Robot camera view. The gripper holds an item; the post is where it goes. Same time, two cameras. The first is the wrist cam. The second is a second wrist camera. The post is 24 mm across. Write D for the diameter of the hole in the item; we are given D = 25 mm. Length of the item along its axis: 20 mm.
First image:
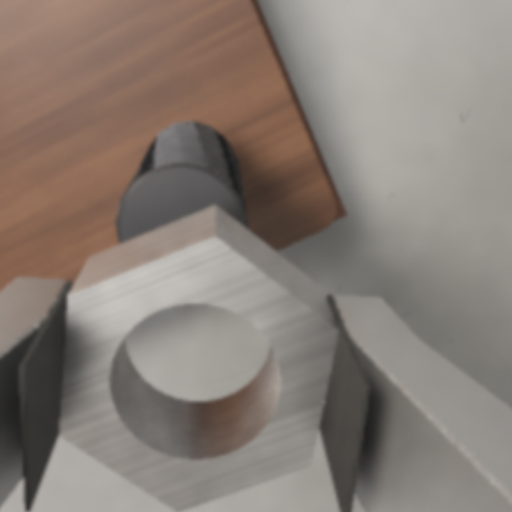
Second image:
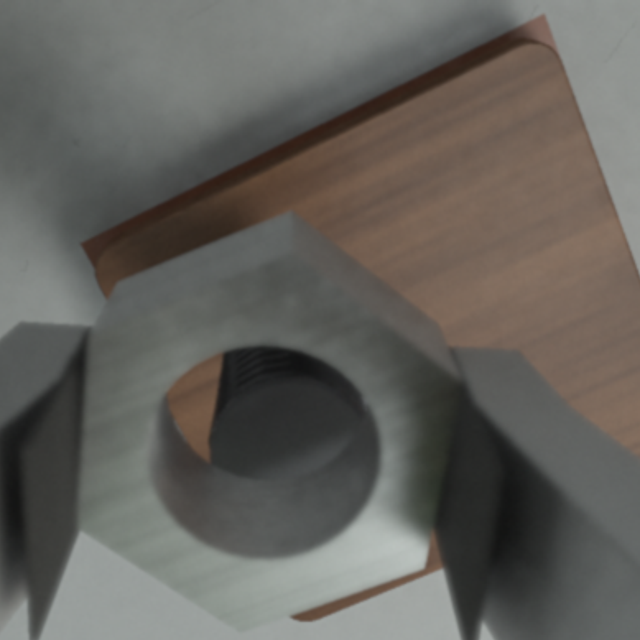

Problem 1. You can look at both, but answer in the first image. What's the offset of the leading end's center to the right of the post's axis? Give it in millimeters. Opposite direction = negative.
4.5

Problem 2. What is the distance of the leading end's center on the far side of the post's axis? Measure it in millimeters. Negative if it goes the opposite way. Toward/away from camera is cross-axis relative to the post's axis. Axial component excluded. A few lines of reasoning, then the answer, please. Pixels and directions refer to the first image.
The first image: leading end at [198, 334], post at [181, 230]
The second image: leading end at [267, 389], post at [292, 456]
Let g be the gap along the axis, d the offset away from the first image's camera, and s the offset to the right in the first image
s ≈ 4.5 mm
In the first image it looks 16.6 mm out along the axis: 0.24 g + 0.97 d - 0.06 s = 16.6
In the second image it looks -8.3 mm out along the axis: 0.41 g - 0.91 d - 0.1 s = -8.3
Solving: g = 12.6 mm, d = 14.3 mm
So: 14.3
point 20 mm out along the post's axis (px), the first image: [176, 262]
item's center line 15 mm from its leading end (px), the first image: [196, 369]
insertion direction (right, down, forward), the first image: [0.00, -0.40, 0.92]
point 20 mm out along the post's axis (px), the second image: [292, 523]
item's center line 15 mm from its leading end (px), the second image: [265, 436]
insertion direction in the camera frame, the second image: [0.00, -0.40, 0.92]
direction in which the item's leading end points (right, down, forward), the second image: [-0.01, -0.40, 0.92]
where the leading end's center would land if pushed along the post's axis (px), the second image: [269, 356]
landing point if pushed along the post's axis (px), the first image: [199, 309]
